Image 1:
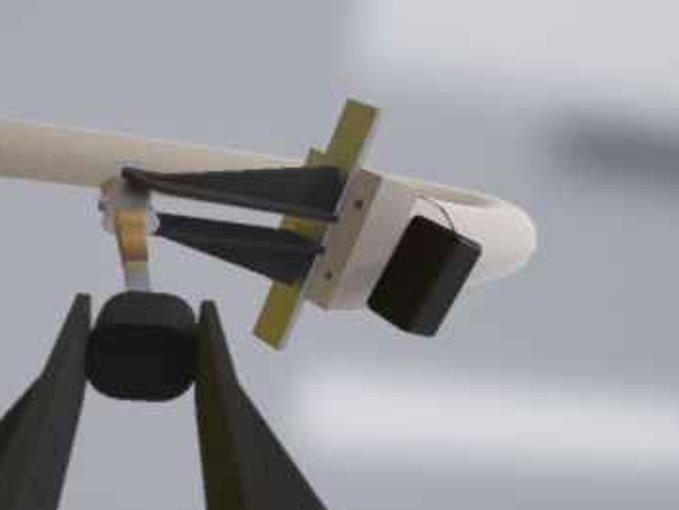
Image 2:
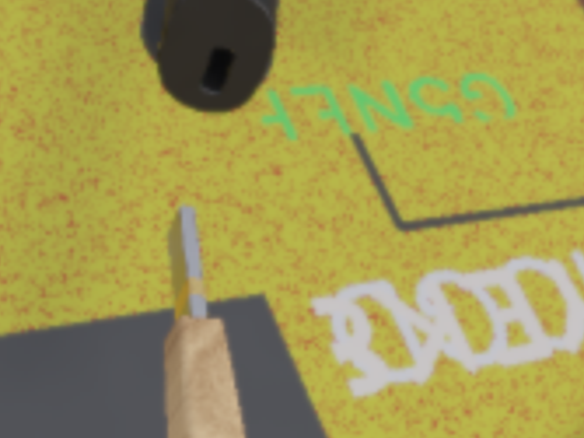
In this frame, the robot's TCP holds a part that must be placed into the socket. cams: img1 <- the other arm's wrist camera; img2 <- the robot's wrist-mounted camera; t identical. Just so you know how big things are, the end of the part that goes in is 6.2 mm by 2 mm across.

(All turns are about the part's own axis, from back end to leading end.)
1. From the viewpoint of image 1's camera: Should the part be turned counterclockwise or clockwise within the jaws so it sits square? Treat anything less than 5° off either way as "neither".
Clockwise
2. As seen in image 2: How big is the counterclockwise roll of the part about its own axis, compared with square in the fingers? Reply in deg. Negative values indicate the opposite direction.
-18
